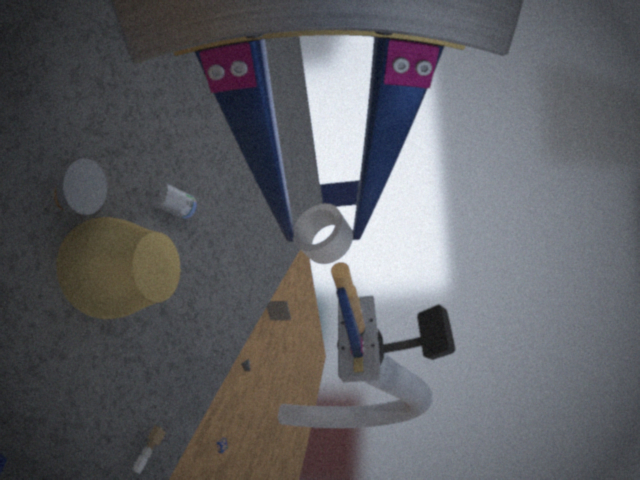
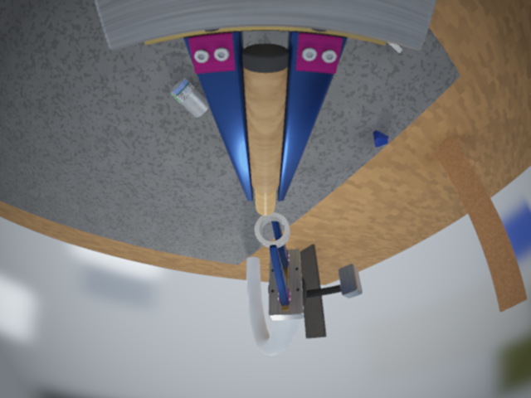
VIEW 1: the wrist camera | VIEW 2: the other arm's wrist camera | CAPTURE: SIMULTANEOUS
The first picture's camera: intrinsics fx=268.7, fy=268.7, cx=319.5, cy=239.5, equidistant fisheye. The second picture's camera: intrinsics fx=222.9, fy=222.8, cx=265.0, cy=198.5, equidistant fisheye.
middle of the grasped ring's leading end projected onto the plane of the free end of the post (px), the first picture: (339, 276)
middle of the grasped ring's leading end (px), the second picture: (271, 228)
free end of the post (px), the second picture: (265, 207)

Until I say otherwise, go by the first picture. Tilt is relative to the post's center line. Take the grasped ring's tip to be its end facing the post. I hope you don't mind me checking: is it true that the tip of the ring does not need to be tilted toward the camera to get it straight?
No
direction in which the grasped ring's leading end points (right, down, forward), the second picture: [-0.13, -0.33, -0.94]
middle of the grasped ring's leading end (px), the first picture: (329, 241)
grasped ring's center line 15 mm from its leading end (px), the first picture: (318, 229)
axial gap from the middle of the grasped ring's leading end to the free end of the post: 41.7 mm
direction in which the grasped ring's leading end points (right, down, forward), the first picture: [0.45, 0.50, 0.74]
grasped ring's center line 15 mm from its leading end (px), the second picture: (273, 231)
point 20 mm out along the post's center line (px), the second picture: (265, 218)
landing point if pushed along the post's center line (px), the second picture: (273, 207)
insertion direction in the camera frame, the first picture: [0.23, 0.65, 0.72]
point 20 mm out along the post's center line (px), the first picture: (335, 254)

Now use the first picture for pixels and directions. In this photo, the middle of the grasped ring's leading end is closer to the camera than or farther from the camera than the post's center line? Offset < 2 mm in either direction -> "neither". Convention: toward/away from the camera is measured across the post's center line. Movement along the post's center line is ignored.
closer

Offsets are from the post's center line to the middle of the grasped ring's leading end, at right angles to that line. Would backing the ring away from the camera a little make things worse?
No
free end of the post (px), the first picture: (339, 269)
